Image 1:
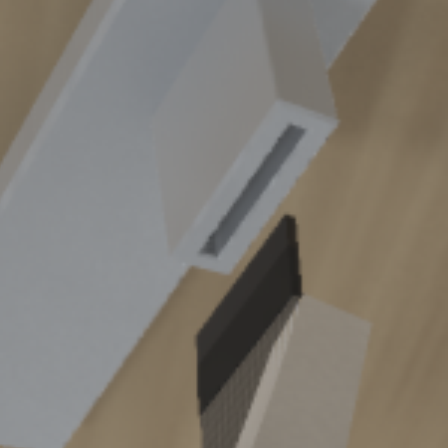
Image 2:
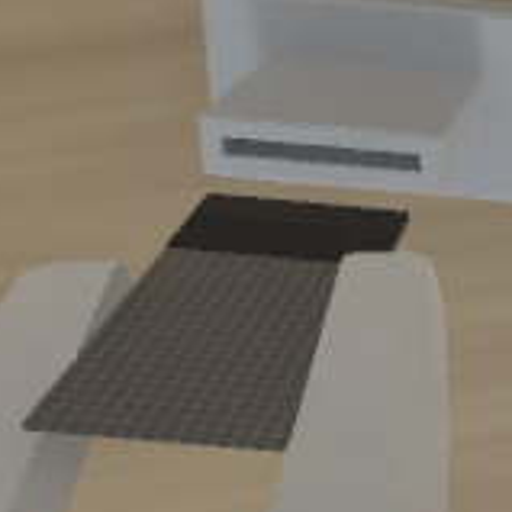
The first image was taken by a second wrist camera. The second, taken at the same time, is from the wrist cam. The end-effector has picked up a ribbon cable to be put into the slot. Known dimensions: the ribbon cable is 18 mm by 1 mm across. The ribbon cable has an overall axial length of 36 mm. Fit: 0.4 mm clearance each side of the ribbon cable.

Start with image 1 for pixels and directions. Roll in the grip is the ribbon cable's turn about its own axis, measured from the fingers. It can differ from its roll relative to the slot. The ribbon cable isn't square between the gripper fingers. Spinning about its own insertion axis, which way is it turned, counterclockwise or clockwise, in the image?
clockwise

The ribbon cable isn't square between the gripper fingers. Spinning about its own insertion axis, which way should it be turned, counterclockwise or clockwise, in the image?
counterclockwise

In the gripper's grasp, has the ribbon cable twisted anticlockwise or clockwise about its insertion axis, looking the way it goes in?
Clockwise

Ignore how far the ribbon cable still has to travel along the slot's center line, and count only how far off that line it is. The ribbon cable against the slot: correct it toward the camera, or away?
toward the camera

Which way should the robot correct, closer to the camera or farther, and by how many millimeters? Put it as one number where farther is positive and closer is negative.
-0.8 mm

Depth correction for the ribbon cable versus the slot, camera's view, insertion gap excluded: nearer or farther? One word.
nearer

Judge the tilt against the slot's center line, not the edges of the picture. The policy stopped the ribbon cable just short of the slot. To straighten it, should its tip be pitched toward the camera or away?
Its tip should be pitched toward the camera.

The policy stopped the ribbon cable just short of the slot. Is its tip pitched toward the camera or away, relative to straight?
Its tip is pitched away from the camera.

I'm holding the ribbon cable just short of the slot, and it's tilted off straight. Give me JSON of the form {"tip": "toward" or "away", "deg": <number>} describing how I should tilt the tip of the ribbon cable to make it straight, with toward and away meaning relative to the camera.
{"tip": "toward", "deg": 3}

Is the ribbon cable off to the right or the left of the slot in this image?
The left

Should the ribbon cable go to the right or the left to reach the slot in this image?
The right

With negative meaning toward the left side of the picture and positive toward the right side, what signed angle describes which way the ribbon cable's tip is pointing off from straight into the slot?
+4°

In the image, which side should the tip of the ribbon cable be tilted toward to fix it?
Left
